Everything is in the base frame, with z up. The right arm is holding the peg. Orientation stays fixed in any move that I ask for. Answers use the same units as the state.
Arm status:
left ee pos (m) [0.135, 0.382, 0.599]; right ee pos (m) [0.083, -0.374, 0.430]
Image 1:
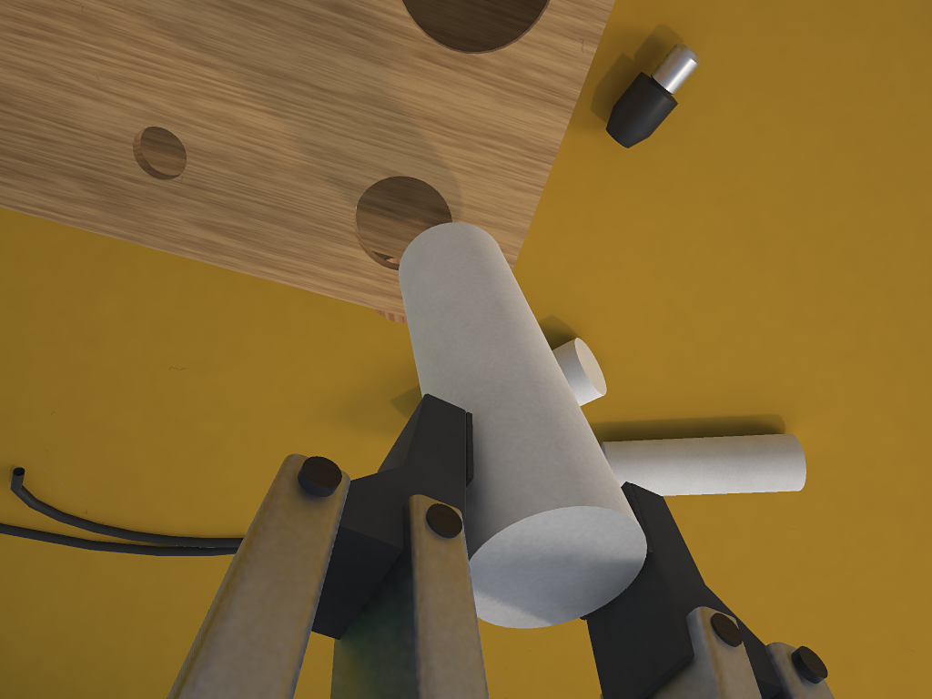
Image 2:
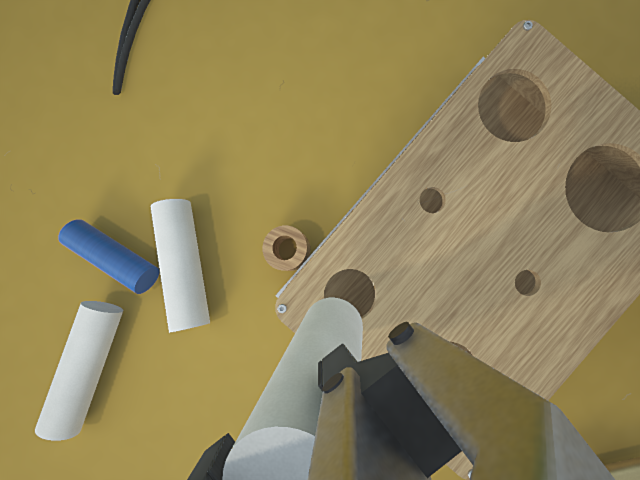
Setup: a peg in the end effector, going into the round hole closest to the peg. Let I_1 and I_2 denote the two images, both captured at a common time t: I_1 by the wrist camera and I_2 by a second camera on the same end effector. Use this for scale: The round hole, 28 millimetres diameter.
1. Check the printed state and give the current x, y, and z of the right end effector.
[0.083, -0.374, 0.430]
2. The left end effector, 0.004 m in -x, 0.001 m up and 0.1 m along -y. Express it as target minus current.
[-0.004, -0.100, 0.001]
